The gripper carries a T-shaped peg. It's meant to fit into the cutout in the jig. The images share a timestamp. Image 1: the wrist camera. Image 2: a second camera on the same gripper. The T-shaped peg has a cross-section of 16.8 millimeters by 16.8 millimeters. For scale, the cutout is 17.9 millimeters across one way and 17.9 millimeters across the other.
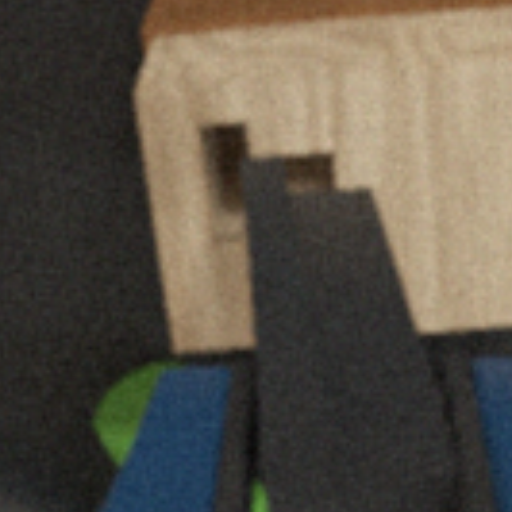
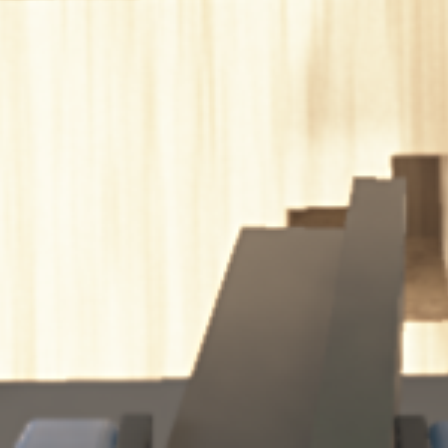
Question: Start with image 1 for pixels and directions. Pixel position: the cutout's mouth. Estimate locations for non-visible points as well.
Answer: (271, 180)

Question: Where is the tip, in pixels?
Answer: (308, 211)

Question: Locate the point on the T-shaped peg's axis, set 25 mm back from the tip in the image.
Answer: (326, 303)

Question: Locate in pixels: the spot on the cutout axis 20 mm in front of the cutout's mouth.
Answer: (270, 244)

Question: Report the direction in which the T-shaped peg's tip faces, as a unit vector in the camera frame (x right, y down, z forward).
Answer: [-0.03, -0.48, 0.88]

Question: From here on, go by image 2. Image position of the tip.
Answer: (322, 257)

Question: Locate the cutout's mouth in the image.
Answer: (369, 238)

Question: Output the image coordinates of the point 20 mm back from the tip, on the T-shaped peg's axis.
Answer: (306, 339)

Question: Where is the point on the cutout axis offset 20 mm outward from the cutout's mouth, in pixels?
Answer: (372, 313)

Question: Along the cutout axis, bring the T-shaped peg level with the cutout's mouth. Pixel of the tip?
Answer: (323, 227)

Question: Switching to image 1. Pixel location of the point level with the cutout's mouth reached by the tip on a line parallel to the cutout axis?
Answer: (307, 185)

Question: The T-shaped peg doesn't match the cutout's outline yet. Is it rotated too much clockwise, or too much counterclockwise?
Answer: It's rotated too much clockwise.

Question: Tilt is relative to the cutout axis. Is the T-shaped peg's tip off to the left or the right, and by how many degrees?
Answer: The left, 3°

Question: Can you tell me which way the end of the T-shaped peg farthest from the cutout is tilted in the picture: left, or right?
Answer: Right

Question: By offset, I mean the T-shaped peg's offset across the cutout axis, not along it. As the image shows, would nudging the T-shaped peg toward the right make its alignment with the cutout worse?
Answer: Yes

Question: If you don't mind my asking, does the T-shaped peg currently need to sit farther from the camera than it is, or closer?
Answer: closer

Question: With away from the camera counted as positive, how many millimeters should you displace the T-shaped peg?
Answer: -0.9 mm
